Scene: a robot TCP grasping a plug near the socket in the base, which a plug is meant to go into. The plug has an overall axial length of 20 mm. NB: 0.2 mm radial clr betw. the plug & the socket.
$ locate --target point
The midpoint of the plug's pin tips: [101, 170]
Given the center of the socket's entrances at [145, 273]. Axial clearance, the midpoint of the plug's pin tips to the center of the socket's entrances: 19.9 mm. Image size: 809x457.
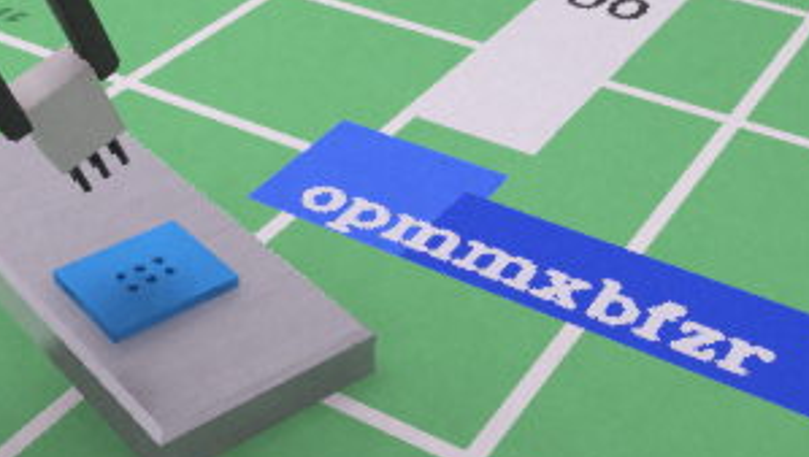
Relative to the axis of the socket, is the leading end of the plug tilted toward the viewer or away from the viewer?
Away
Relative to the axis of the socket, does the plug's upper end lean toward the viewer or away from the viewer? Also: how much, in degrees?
9° toward
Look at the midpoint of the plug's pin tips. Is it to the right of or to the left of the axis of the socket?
Left
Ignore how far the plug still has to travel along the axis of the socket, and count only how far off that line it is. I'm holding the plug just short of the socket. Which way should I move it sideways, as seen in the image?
Right.
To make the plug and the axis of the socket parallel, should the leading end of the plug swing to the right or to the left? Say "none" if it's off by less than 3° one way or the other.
Left
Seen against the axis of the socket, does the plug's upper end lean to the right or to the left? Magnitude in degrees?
19° left
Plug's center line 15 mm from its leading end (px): [60, 101]
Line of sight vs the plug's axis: 51°
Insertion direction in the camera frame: [0.00, 0.86, 0.51]
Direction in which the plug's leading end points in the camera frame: [0.29, 0.70, 0.66]
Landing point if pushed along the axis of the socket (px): [111, 274]
